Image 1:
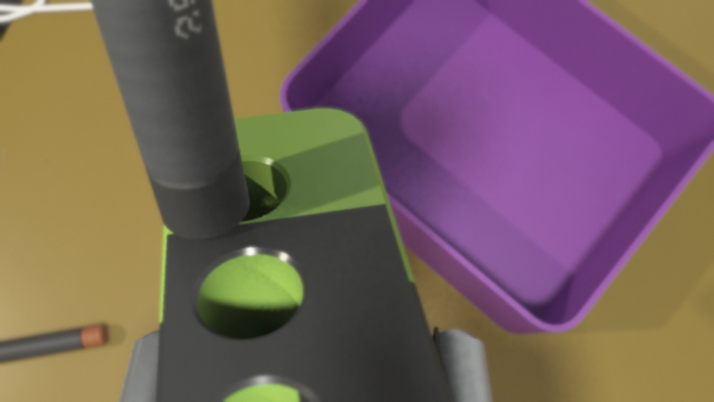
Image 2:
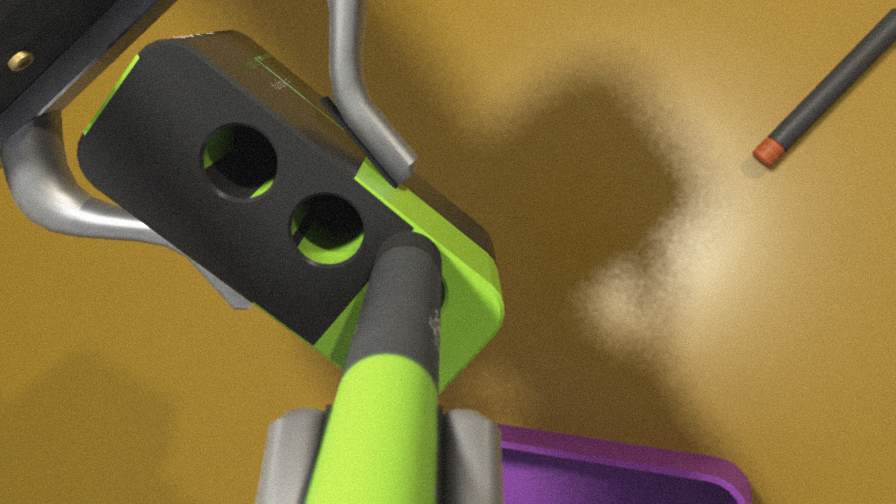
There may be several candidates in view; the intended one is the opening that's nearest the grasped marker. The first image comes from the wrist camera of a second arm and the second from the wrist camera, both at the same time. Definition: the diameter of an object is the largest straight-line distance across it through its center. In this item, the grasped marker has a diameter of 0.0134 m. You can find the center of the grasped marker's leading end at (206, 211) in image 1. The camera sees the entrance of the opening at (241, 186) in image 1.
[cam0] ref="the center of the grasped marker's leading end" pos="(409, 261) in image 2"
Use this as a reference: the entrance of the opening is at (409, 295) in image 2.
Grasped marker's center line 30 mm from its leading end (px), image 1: (162, 37)
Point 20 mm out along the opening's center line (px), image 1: (221, 81)
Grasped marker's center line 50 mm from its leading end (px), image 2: (392, 372)
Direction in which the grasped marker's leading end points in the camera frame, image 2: [0.00, -0.30, 0.95]
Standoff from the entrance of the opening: 0.2 mm
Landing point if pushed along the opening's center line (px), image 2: (409, 261)
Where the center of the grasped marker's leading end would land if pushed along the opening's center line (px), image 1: (206, 212)
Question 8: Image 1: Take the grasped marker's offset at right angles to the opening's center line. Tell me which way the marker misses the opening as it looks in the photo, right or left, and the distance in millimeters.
Left, 6.1 millimeters
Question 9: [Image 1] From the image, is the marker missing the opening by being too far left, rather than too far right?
Yes
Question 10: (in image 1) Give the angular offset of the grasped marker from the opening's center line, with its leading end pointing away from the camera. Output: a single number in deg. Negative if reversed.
0.0
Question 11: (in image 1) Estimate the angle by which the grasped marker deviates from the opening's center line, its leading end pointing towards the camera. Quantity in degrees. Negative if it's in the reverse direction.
0.0
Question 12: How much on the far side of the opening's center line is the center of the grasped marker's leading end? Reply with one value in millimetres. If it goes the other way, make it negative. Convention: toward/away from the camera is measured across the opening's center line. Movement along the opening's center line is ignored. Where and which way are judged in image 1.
-4.1
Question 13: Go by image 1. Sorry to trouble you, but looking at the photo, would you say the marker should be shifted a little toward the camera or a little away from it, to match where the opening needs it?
away
